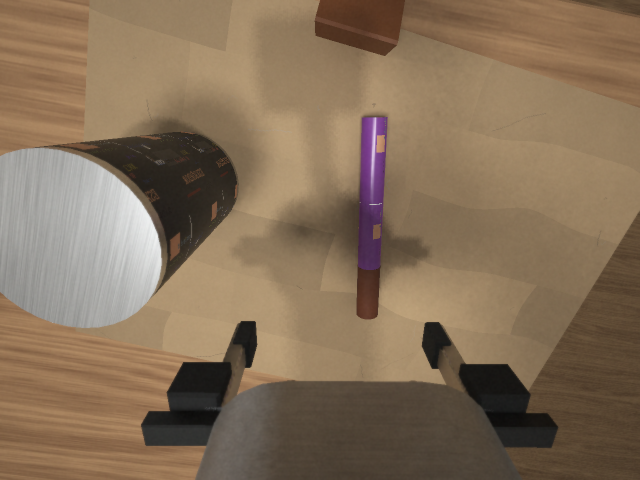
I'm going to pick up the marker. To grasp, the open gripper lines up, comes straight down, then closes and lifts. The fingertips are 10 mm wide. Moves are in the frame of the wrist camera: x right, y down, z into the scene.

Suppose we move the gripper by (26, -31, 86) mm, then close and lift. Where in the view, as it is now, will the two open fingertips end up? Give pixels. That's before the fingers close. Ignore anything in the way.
(316, 254) and (422, 255)

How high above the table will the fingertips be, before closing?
14 mm

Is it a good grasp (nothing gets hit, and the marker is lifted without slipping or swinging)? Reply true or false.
false

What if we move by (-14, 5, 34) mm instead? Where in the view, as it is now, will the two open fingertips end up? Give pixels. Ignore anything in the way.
(242, 325) and (377, 326)

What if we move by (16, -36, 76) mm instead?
(302, 248) and (412, 249)

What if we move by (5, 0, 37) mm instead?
(277, 314) and (411, 315)

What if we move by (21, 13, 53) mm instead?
(308, 331) and (431, 332)

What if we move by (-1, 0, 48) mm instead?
(271, 310) and (396, 311)

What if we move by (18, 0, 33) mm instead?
(302, 316) and (438, 317)

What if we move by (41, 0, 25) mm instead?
(345, 319) and (487, 320)

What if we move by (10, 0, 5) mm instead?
(281, 330) and (442, 331)
